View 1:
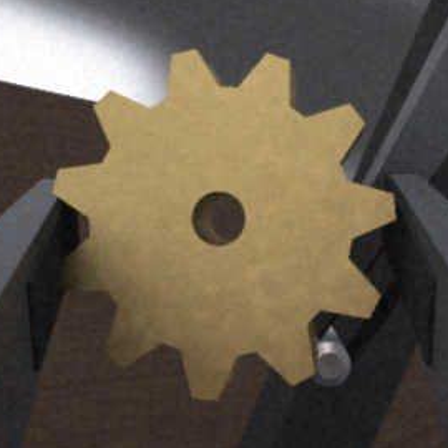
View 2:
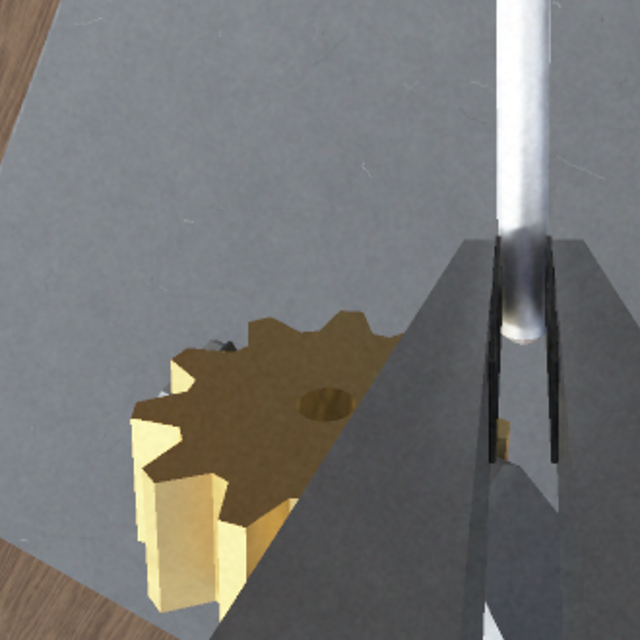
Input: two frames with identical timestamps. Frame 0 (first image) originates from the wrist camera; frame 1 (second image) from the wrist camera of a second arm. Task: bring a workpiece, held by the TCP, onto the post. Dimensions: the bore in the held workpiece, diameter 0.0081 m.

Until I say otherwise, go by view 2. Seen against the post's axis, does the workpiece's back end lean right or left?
Left
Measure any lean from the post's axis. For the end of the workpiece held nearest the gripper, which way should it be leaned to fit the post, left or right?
right
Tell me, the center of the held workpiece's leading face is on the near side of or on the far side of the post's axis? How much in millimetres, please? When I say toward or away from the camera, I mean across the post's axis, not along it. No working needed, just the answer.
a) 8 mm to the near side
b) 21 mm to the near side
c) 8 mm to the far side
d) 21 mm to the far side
a
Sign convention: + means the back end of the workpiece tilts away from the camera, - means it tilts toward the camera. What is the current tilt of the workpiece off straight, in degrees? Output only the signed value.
+3
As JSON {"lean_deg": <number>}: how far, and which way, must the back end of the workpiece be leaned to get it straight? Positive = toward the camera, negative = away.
{"lean_deg": 3}
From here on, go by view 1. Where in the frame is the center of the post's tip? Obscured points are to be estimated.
[329, 365]
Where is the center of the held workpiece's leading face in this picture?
[234, 218]
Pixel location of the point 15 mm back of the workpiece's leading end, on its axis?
[223, 218]
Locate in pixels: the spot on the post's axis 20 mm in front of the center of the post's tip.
[339, 388]
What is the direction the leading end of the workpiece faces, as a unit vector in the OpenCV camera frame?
[0.13, 0.16, 0.98]
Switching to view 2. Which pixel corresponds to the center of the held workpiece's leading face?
[326, 404]
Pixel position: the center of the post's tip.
[523, 336]
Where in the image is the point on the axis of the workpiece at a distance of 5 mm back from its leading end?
[326, 434]
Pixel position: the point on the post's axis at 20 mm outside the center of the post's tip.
[523, 453]
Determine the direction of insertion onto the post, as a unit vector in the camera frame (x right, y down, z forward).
[0.00, -0.96, -0.29]
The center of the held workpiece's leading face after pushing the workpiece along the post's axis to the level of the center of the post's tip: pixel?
[324, 374]
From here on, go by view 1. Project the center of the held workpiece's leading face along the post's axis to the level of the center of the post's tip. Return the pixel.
[235, 217]
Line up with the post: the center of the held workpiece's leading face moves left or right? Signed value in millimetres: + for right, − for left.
16
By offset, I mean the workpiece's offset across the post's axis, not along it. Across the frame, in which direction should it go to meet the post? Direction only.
right
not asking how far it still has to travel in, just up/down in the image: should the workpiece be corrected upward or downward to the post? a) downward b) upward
a
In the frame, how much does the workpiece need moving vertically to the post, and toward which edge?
25 mm, toward the bottom edge
